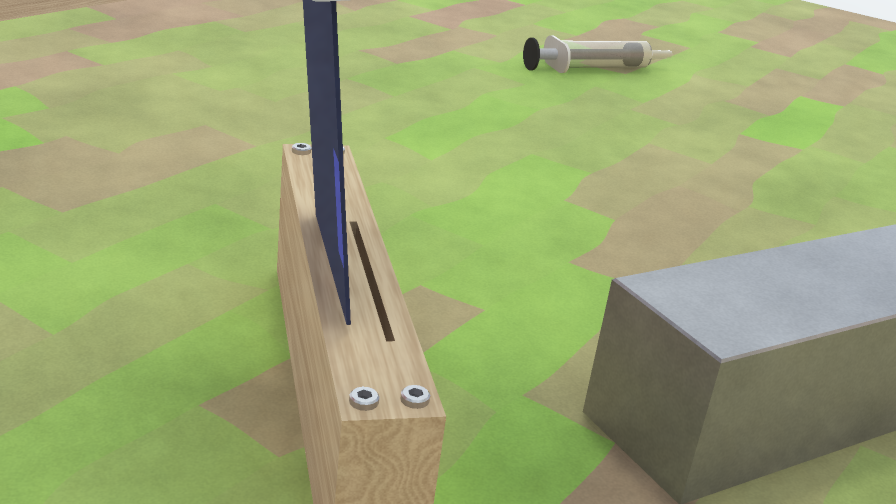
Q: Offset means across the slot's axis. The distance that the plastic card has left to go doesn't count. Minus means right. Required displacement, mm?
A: -8.9 mm
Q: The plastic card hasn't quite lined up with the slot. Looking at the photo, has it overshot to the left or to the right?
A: It has overshot to the left.
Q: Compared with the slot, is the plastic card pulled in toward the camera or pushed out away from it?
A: Pushed out
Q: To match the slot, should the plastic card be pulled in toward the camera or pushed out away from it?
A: Pulled in
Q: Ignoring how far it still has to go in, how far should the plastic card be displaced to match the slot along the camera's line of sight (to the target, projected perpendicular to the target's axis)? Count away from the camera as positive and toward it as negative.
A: -2.0 mm
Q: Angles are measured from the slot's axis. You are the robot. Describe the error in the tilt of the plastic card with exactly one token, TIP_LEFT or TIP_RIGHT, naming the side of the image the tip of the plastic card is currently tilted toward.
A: TIP_RIGHT
